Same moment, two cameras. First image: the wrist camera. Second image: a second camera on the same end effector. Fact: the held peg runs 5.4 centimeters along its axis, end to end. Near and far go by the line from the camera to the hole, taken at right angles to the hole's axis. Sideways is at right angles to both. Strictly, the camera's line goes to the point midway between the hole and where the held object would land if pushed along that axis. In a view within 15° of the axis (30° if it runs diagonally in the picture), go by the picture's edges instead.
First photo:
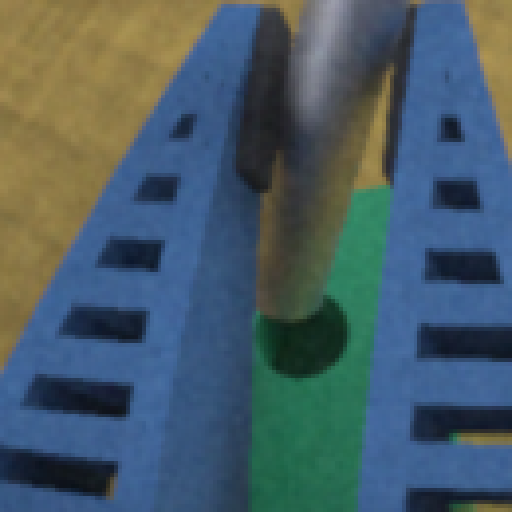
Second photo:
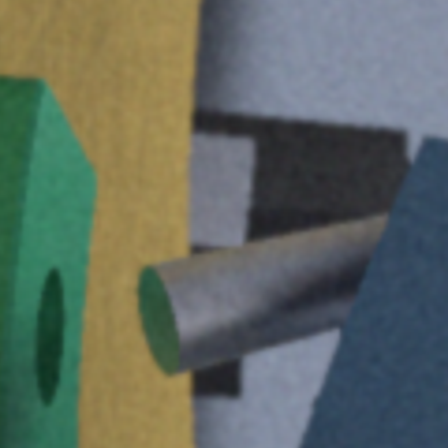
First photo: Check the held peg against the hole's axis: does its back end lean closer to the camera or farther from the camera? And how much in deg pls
farther, 12°
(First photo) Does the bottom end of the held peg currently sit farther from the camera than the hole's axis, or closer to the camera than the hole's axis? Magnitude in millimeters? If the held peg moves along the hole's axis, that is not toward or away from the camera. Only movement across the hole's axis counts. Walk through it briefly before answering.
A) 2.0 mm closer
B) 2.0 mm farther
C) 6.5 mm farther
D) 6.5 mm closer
The first photo: leading end at [282, 289], hole at [301, 333]
The second photo: leading end at [157, 321], hole at [50, 336]
Let g be the gap along the axis, d the offset away from the first photo's camera, and s the offset to the right in the first photo
s ≈ 0.5 mm
In the first photo it looks 5.4 mm out along the axis: 0.38 g + 0.92 d = 5.4
In the second photo it looks 9.3 mm out along the axis: 0.98 g - 0.05 d + 0.21 s = 9.3
Solving: g = 9.5 mm, d = 2.0 mm
Final answer: B
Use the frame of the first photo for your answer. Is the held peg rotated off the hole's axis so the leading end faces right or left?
left
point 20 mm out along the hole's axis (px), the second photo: [274, 352]
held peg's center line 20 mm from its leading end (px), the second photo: [348, 274]
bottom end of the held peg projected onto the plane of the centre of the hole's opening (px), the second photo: [52, 313]
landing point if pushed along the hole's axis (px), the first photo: [297, 318]
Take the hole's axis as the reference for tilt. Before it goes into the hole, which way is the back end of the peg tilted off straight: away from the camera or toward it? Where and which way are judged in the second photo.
The back end is tilted 26° away from the camera.
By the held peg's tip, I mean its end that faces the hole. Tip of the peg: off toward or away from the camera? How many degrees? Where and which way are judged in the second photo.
Toward, 26°
